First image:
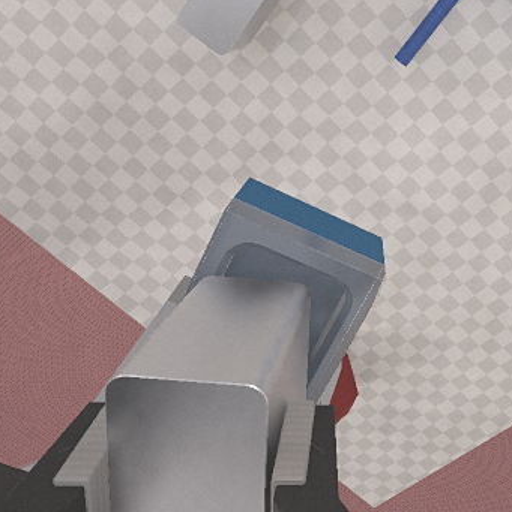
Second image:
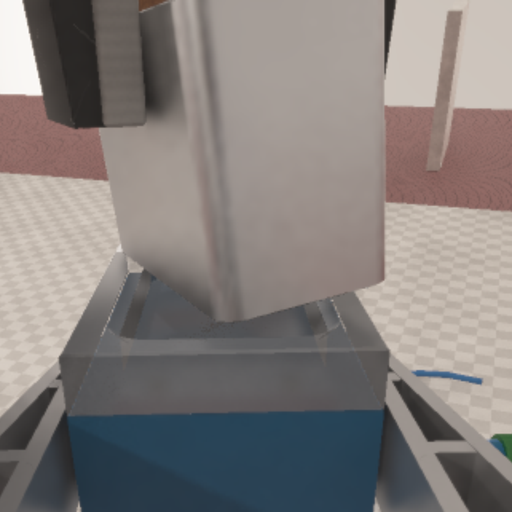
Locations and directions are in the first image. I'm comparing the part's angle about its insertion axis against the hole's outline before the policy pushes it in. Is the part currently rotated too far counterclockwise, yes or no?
Yes.

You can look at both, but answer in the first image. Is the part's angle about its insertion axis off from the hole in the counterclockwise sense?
Yes.

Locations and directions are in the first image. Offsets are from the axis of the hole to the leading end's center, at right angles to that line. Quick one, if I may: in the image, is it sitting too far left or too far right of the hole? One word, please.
right

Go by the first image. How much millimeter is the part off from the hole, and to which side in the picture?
2.0 mm to the right

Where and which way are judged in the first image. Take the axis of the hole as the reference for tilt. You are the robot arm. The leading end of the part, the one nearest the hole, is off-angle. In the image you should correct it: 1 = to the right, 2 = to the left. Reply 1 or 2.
2

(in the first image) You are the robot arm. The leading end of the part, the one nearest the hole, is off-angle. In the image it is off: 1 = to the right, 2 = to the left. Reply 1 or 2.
1

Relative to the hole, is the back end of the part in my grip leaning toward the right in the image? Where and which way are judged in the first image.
No

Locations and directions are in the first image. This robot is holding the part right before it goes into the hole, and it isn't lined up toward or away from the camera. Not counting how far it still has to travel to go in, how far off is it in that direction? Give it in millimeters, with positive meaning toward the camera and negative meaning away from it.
-2.8 mm
